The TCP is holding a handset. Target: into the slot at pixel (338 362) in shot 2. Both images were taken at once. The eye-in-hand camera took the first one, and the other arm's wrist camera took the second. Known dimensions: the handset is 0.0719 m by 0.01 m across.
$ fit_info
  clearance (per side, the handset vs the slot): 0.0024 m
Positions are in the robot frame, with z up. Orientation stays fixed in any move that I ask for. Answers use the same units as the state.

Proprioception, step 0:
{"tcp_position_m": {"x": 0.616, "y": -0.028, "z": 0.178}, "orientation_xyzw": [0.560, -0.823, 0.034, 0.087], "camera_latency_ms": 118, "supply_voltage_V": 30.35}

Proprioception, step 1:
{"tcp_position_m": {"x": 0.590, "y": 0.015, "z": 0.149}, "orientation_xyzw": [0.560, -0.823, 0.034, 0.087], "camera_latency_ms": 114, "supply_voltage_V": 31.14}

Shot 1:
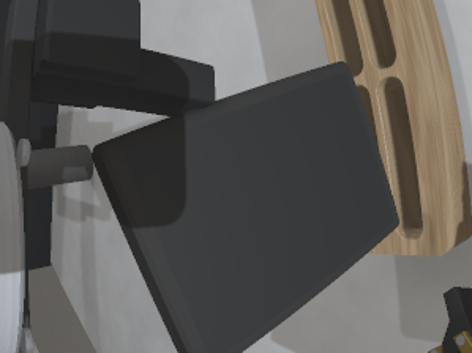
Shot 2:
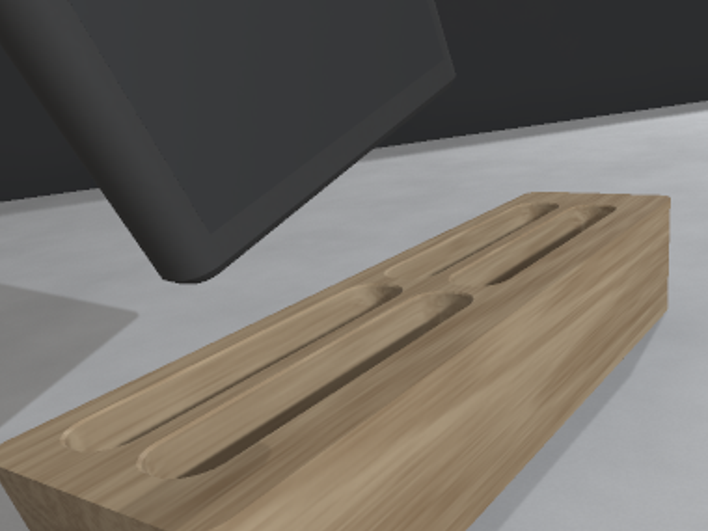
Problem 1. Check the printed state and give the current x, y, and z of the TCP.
{"x": 0.590, "y": 0.015, "z": 0.149}
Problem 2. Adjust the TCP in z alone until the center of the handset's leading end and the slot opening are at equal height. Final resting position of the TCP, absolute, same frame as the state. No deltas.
{"x": 0.590, "y": 0.015, "z": 0.116}
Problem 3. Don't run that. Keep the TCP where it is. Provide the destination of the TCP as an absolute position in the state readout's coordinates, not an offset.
{"x": 0.590, "y": 0.015, "z": 0.149}
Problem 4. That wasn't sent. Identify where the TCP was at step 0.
{"x": 0.616, "y": -0.028, "z": 0.178}
